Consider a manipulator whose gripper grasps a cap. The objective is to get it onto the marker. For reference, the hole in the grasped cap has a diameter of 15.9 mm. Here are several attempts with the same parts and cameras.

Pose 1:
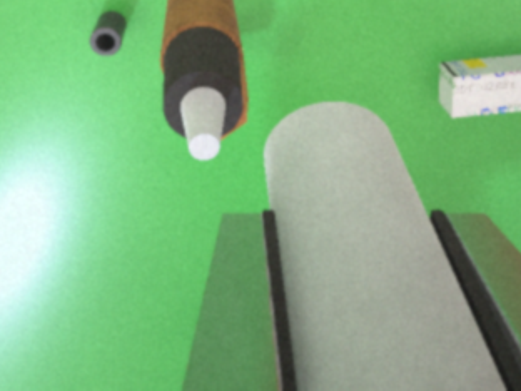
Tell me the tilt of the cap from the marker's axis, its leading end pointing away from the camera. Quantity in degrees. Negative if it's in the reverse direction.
-5.1

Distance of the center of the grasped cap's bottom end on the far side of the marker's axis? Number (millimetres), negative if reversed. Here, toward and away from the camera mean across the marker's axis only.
3.9
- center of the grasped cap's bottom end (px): (327, 151)
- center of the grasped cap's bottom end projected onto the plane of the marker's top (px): (325, 145)

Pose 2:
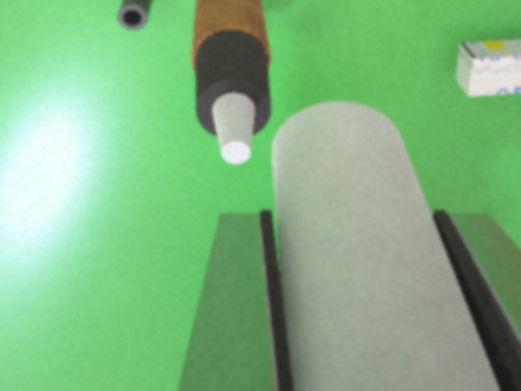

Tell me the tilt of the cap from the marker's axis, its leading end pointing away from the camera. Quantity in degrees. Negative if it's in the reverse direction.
-0.9

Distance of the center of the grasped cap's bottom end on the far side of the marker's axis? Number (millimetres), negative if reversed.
-1.8
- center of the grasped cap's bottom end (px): (336, 151)
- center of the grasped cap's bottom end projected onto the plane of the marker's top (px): (330, 130)

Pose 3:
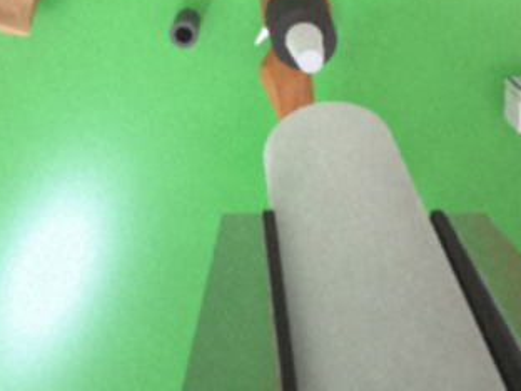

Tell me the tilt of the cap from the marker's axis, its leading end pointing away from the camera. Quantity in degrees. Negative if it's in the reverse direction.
-10.9

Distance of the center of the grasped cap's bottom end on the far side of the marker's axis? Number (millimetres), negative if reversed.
4.2
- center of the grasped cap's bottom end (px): (327, 151)
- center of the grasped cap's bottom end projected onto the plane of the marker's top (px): (309, 82)

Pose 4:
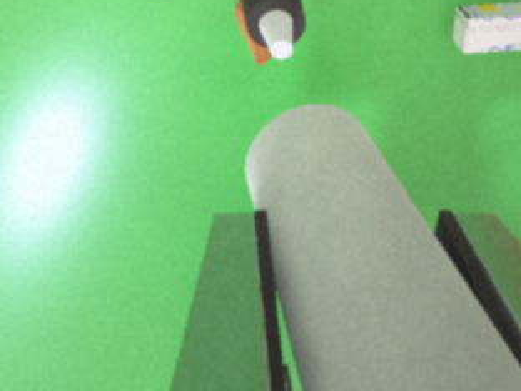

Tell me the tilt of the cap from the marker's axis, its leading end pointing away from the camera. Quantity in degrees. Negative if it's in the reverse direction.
5.2

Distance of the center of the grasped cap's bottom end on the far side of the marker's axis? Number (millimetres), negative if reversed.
-2.0
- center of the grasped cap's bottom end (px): (307, 159)
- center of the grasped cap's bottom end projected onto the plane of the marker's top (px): (282, 41)
